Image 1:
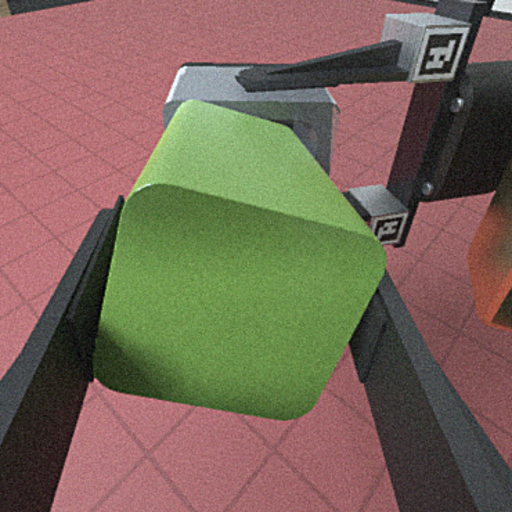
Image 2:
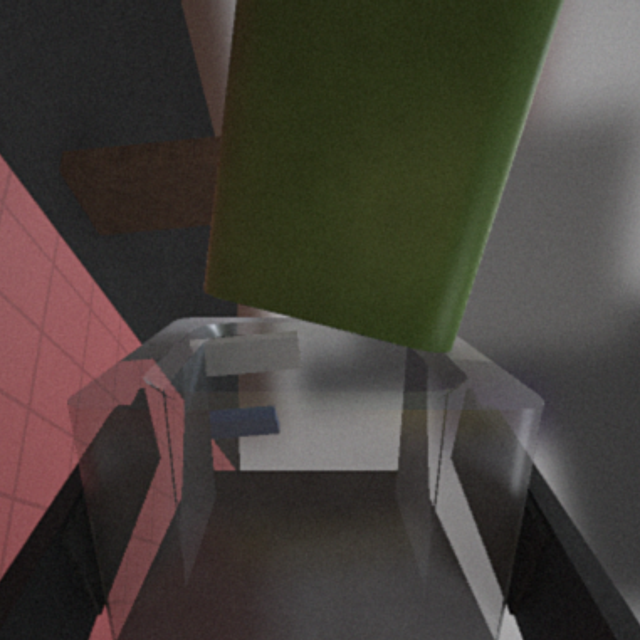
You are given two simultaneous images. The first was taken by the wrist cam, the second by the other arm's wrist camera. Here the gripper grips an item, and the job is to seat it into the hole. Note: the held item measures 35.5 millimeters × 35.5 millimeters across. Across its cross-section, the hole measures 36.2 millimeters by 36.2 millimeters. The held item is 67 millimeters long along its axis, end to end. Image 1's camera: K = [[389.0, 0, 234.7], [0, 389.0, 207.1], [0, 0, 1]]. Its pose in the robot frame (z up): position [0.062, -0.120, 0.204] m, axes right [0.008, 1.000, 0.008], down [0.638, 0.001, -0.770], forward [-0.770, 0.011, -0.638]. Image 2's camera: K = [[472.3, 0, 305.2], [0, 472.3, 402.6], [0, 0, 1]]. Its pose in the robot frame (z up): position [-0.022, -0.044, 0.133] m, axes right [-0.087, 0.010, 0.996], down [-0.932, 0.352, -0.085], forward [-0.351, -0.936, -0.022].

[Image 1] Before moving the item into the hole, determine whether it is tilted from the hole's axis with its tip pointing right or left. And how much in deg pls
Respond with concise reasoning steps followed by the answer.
Tip at [224, 170]
50 mm back along its center line: [229, 257]
If it were straight, that would be at [221, 297]
The difference has a component of 9.8 px right
At about 5.34 px/mm, that's 9.8 / 5.34 = 1.8 mm
Its back end leans asin(1.8 / 50) = 2° that way, so its tip points left
Answer: 2 deg left

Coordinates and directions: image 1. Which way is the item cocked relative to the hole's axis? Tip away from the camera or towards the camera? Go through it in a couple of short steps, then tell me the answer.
If it were straight, the item would be seen about 29° from end-on
It's seen about 18° from end-on
Its back end leans 29 - 18 = 11° towards the camera, so its tip points away from the camera
Answer: Away

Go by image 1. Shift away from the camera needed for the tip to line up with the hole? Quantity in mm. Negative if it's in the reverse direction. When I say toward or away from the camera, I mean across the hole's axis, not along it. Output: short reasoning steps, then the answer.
Image 1: tip at [224, 170], hole at [249, 179]
Image 2: tip at [341, 305], hole at [305, 348]
Let g be the gap along the axis, d the offset away from image 1's camera, and s the offset to the right in image 1
s ≈ -7.4 mm
In image 1 it looks -3.1 mm out along the axis: 0.51 g + 0.86 d + 0.05 s = -3.1
In image 2 it looks 6.8 mm out along the axis: 0.97 g - 0.01 d - 0.24 s = 6.8
Solving: g = 5.1 mm, d = -6.2 mm
Answer: 6.2

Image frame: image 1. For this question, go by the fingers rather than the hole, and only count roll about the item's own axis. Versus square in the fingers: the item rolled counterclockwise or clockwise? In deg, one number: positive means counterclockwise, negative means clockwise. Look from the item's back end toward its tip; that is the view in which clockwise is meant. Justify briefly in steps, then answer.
Across its tip, its midline runs from [166, 155] to [280, 185]
Square in the fingers, that would run from [165, 170] to [283, 170]
So it's rolled about 16° clockwise
Answer: -16

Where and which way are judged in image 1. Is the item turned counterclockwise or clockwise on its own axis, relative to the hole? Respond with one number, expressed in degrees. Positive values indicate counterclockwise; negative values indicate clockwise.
-16
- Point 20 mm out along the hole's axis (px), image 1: [251, 216]
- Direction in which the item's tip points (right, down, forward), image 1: [-0.04, -0.40, 0.92]
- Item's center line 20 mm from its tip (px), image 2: [371, 171]
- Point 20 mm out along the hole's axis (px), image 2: [305, 205]
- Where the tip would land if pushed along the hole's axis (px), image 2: [340, 337]
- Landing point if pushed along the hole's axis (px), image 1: [225, 162]

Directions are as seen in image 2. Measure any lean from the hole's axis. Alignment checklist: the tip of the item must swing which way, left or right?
right

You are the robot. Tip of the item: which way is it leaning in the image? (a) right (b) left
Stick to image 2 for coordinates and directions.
b
